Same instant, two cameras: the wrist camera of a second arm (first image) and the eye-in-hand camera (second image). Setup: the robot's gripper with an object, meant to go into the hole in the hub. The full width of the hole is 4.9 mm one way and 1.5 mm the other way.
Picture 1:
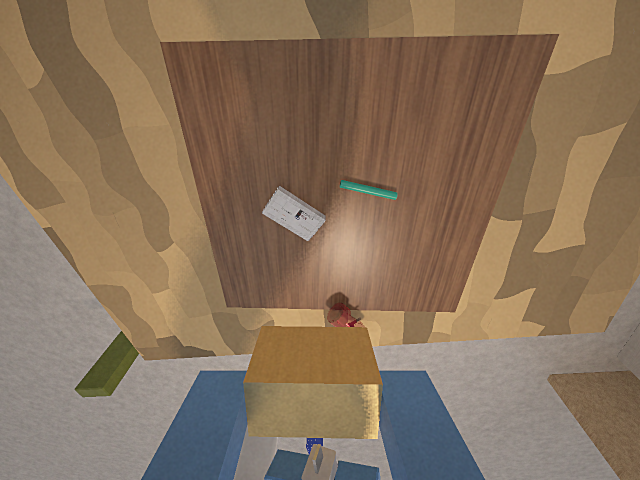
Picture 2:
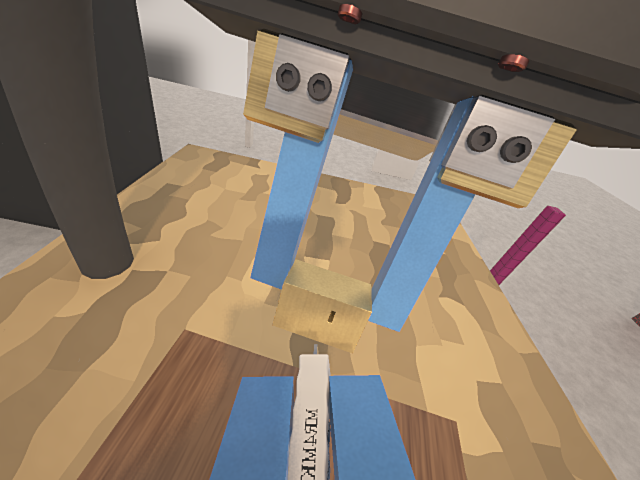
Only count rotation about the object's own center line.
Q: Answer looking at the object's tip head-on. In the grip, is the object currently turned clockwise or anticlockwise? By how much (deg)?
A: 6° clockwise
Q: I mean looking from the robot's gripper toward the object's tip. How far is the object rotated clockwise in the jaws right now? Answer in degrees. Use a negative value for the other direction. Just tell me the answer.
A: -6
